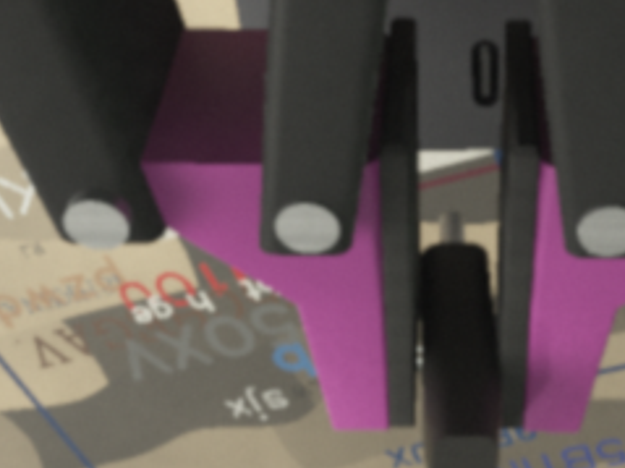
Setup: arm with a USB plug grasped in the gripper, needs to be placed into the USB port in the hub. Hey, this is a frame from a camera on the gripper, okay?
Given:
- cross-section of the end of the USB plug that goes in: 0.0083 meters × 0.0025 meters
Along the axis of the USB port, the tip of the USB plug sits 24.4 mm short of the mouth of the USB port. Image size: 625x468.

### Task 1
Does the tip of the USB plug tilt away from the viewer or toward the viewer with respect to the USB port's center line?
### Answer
away
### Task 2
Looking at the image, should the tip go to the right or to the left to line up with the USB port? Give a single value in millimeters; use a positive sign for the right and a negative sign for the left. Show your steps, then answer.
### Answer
Tip at (451, 243), USB port at (485, 74)
Gap along the axis ≈ 24.4 mm
Pushed straight in, it lands at (454, 106)
Its miss has a component of 31.2 px to the left
Scale that way ≈ 8.75 px/mm
Offset = 31.2 / 8.75 = 3.6 mm
Final answer: 3.6
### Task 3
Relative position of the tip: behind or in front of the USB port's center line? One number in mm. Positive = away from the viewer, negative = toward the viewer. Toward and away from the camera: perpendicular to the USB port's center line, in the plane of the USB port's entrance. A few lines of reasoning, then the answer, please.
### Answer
Tip at (451, 243), USB port at (485, 74)
Gap along the axis ≈ 24.4 mm
Pushed straight in, it lands at (454, 106)
Its miss has a component of 32.0 px away from the viewer
Scale that way ≈ 7.38 px/mm
Offset = 32.0 / 7.38 = 4.3 mm
Final answer: 4.3
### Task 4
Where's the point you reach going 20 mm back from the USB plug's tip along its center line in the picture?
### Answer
(459, 376)
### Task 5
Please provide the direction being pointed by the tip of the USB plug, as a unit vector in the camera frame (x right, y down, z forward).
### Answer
[-0.05, -0.62, 0.79]
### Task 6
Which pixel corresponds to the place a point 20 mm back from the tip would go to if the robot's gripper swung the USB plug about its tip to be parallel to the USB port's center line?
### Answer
(449, 389)
